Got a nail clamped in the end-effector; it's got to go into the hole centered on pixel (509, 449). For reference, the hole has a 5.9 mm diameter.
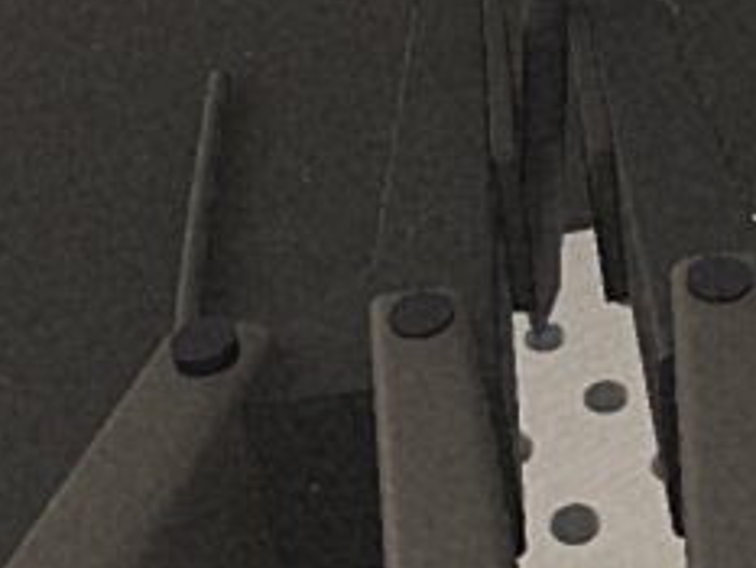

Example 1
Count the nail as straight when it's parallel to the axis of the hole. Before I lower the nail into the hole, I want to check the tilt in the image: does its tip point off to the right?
No
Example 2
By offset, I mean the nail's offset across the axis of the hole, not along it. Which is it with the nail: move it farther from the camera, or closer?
Move it farther from the camera, 5.1 mm.
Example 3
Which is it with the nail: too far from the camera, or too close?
Too close to the camera, 5.1 mm.
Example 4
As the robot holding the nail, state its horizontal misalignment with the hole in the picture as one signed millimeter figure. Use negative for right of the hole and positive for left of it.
-5.0 mm
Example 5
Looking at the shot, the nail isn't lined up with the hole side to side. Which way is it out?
Right
